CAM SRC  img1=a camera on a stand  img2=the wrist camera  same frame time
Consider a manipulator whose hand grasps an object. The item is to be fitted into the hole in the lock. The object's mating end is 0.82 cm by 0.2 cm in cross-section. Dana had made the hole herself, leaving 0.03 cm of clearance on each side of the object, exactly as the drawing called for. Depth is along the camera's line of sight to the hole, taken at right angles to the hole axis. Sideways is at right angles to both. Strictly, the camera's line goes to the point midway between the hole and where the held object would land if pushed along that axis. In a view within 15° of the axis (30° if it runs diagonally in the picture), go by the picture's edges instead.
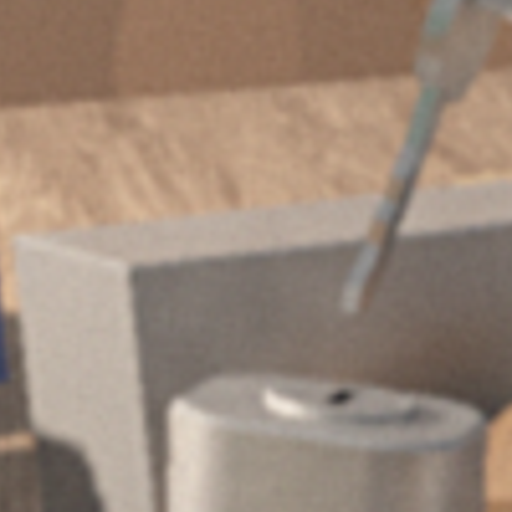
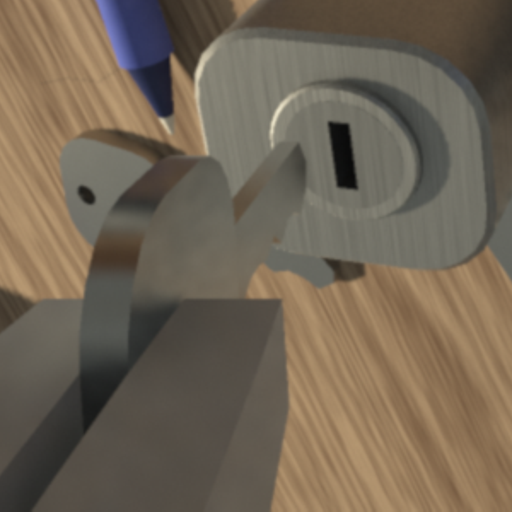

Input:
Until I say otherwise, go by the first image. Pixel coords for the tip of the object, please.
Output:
(350, 312)

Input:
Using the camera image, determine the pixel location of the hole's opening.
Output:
(341, 397)

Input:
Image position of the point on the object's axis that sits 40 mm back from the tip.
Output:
(465, 16)

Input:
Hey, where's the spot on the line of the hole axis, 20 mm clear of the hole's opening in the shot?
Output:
(348, 237)

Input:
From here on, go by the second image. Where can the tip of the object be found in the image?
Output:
(296, 171)

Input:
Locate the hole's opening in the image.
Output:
(343, 155)

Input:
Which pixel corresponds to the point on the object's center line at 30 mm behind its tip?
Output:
(218, 282)

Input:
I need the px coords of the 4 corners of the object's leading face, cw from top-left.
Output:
(286, 160), (305, 160), (306, 183), (287, 183)

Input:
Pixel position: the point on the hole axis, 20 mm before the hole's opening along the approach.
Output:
(261, 265)

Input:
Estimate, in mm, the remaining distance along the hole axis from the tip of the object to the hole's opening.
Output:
9.8 mm

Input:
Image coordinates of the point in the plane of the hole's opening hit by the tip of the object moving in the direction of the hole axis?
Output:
(335, 122)

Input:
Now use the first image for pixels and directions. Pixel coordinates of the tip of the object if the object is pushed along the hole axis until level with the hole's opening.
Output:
(346, 390)

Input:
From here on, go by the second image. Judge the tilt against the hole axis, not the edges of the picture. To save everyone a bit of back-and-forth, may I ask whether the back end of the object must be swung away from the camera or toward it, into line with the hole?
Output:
Away

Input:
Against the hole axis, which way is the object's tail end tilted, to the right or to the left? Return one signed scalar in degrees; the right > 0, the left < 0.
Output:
+1.4

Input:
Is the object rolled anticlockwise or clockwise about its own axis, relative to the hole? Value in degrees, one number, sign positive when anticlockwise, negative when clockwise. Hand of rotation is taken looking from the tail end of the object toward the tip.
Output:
0.0

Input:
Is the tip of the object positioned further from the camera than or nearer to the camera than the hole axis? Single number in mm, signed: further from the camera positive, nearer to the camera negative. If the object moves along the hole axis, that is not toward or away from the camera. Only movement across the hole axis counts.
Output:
-3.2

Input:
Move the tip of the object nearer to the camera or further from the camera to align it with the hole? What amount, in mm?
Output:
further, 3.2 mm

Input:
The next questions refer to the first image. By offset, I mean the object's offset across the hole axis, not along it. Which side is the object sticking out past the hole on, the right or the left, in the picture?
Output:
right

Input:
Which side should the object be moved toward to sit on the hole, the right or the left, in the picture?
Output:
left
